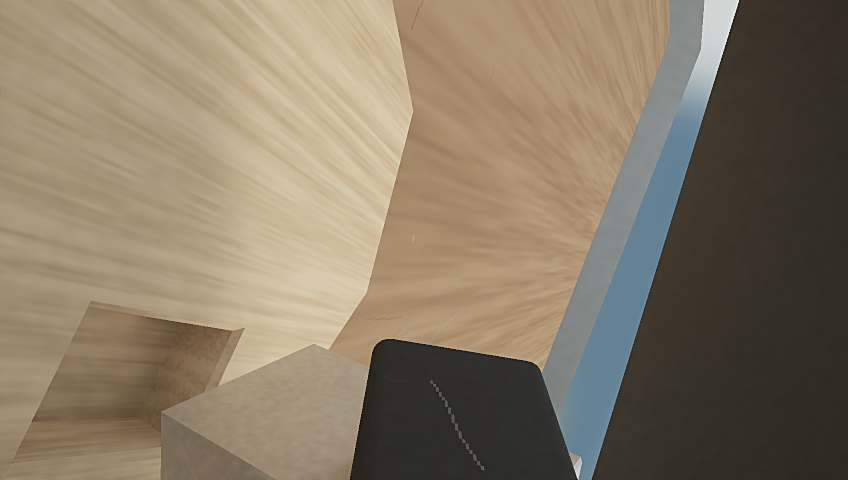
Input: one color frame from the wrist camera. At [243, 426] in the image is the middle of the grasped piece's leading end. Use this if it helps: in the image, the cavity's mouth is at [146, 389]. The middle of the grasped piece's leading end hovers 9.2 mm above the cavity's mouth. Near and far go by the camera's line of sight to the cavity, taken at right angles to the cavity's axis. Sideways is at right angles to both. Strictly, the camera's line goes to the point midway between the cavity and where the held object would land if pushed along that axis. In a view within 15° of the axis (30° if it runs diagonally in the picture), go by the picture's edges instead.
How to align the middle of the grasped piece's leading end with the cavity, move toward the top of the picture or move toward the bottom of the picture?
down
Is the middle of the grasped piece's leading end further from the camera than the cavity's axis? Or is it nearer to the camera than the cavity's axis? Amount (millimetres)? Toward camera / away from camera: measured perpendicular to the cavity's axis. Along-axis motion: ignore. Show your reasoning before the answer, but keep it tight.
Tip at [243, 426], cavity at [146, 389]
Gap along the axis ≈ 9.2 mm
Pushed straight in, it lands at [179, 388]
Its miss has a component of 26.1 px further from the camera
Scale that way ≈ 5.61 px/mm
Offset = 26.1 / 5.61 = 4.7 mm
=> 4.7 mm further
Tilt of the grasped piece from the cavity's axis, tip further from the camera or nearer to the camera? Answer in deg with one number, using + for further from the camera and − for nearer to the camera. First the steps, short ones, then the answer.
If it were straight, the grasped piece would be seen about 62° from end-on
It's seen about 52° from end-on
Its back end leans 62 - 52 = 10° nearer to the camera, so its tip points further from the camera
=> +10
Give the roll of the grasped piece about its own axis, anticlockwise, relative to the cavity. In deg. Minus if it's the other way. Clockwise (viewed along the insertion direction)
+26
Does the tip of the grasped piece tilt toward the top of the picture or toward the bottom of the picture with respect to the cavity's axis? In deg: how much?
1° down
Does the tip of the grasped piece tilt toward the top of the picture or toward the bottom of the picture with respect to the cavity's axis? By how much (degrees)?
1° down
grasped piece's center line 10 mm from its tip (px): [315, 466]
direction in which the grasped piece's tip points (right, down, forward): [-0.84, -0.24, 0.49]
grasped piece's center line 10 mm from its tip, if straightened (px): [320, 472]
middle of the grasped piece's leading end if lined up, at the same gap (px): [213, 430]
